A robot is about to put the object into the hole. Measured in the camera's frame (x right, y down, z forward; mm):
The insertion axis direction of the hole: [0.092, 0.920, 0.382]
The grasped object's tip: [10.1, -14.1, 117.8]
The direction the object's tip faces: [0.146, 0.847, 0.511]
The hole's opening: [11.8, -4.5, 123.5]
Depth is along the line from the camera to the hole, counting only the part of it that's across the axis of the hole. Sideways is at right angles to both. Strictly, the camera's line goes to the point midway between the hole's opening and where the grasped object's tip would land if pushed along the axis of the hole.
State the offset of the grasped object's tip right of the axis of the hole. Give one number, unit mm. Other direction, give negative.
-1

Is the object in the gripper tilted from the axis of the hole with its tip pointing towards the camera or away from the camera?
away

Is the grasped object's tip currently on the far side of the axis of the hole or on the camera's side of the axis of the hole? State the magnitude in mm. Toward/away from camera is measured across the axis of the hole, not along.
camera's side, 2 mm

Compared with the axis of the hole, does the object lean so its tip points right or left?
right
